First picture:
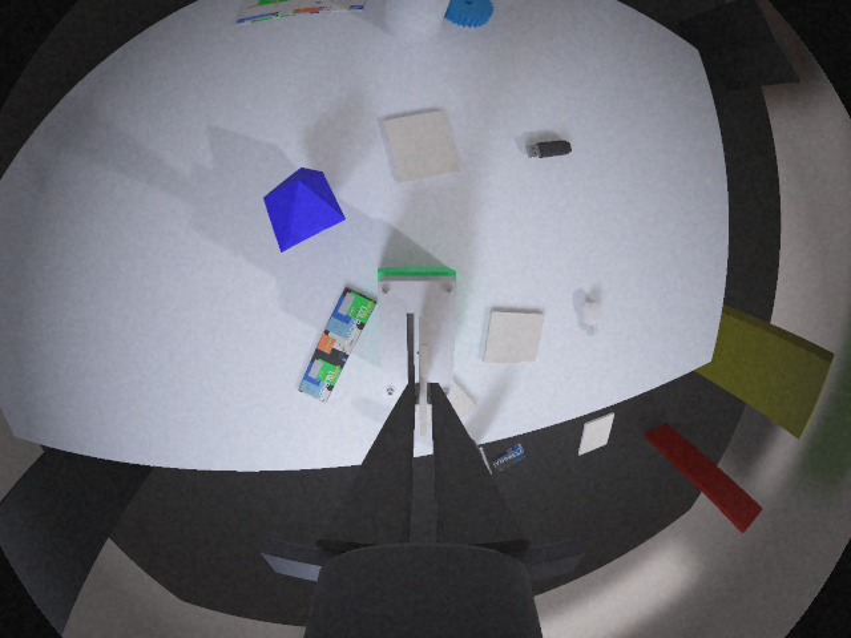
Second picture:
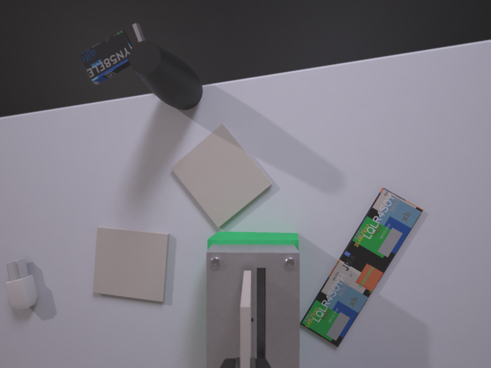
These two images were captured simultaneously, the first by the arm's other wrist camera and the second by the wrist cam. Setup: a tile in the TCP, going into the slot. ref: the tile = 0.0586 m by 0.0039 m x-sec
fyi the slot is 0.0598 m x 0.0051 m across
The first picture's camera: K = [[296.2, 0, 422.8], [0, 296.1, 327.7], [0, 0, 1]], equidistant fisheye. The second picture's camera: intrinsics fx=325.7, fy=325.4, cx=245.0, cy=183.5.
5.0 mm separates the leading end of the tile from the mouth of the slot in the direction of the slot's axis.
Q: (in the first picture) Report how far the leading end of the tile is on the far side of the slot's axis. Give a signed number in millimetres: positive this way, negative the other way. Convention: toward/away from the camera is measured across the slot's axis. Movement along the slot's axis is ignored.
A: +0.3
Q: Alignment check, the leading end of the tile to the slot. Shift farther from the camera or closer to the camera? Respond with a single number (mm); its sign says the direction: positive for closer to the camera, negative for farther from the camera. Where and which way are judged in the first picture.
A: +0.3
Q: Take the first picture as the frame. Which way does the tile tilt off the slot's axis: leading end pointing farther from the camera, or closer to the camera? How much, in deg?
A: 0°
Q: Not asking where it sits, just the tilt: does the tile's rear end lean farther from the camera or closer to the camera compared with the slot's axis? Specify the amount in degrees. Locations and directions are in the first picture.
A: 0°
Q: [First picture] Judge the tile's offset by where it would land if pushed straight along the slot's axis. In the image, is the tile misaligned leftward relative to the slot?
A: No
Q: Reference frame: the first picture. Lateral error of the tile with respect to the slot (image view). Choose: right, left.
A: Right
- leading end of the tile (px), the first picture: (421, 355)
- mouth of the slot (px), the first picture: (410, 352)
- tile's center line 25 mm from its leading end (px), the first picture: (422, 371)
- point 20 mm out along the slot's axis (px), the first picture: (410, 364)
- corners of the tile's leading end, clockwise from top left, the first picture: (418, 316), (424, 316), (424, 391), (419, 391)
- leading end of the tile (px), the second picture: (247, 322)
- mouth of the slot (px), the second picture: (261, 319)
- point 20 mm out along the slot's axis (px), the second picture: (262, 336)
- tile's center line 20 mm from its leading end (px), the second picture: (246, 340)
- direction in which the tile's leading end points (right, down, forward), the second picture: [0.02, 0.00, 1.00]
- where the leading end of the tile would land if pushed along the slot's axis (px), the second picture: (247, 319)
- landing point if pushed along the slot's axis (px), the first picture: (421, 353)
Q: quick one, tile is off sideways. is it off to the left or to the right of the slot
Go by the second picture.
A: to the left
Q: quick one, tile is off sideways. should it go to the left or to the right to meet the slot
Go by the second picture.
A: to the right
